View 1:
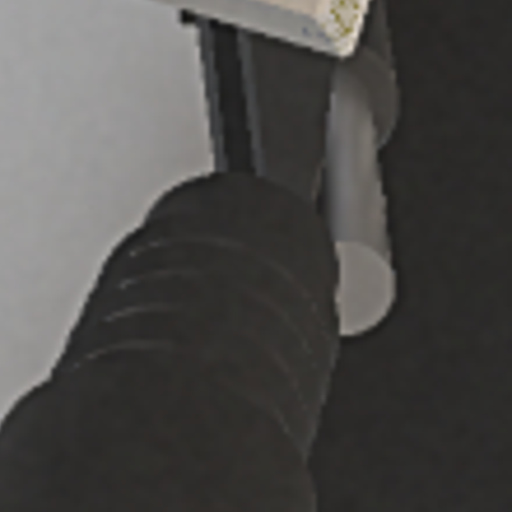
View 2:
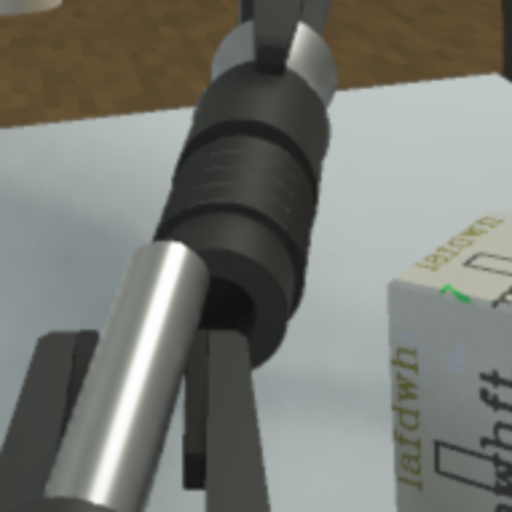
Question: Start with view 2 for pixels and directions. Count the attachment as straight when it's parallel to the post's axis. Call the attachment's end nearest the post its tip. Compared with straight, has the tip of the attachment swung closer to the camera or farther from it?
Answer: closer

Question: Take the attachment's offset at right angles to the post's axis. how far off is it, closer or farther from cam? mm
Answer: farther, 8 mm

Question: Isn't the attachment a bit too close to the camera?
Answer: No

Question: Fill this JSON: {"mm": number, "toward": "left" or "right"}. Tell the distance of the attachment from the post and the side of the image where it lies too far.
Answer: {"mm": 6, "toward": "right"}
